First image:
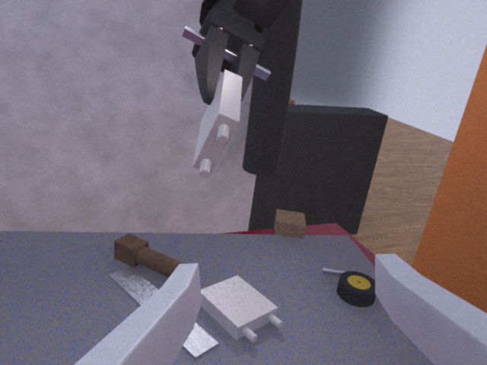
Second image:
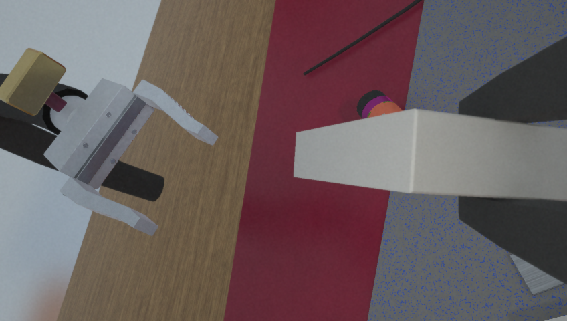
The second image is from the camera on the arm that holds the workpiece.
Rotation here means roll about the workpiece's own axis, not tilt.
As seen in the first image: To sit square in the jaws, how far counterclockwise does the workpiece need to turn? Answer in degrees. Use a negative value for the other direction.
-4
